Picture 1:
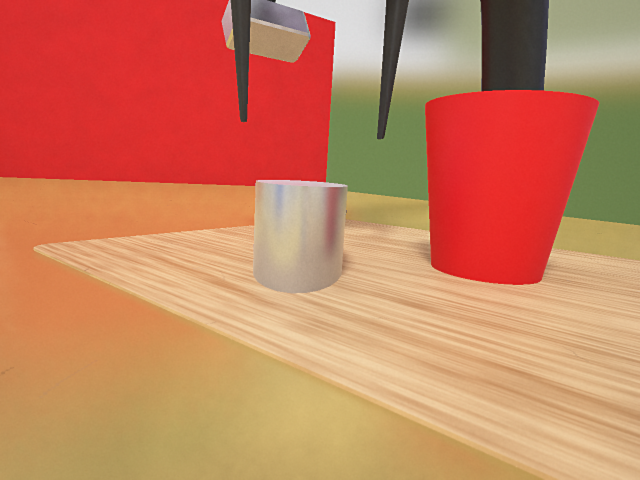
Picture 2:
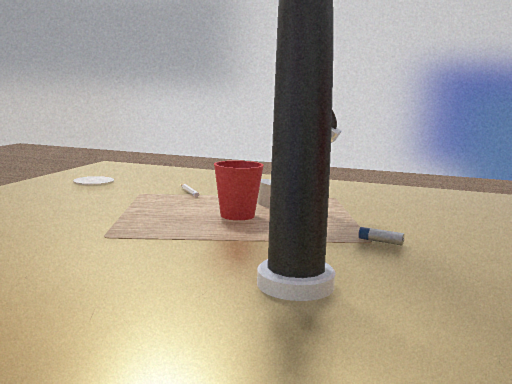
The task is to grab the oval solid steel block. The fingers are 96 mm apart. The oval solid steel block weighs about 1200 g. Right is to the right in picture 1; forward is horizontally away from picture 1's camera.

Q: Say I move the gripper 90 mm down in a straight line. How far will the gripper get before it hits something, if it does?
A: About 76 mm
